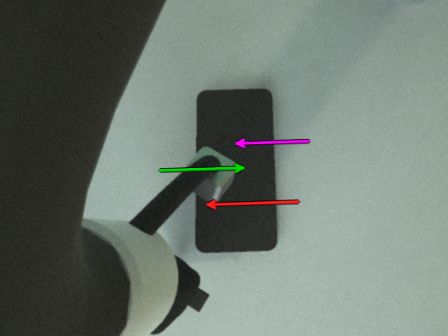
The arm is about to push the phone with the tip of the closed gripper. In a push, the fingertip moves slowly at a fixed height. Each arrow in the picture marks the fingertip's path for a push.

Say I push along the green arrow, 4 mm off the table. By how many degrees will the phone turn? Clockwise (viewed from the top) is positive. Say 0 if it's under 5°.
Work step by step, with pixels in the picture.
The push goes from (160, 170) to (242, 167).
In the picture, it goes mostly right.
The center of mass is at (235, 167).
The push's line passes through the center of mass.
Pushing right, through the center of mass, slides it with almost no turn.
Answer: 0
